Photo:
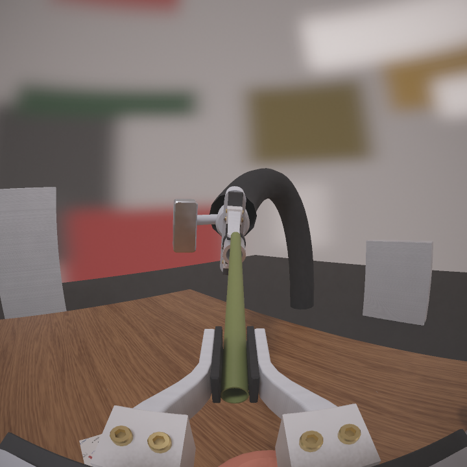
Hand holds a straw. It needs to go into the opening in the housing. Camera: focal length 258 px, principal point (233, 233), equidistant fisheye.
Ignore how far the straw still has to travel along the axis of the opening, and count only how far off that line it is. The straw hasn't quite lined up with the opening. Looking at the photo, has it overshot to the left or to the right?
It has overshot to the right.
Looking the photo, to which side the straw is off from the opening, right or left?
Right
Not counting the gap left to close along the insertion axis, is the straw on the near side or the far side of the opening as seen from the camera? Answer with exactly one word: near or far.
near
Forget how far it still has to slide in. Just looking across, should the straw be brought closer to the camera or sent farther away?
farther away
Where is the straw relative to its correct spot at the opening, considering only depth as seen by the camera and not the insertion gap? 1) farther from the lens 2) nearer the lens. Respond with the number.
2
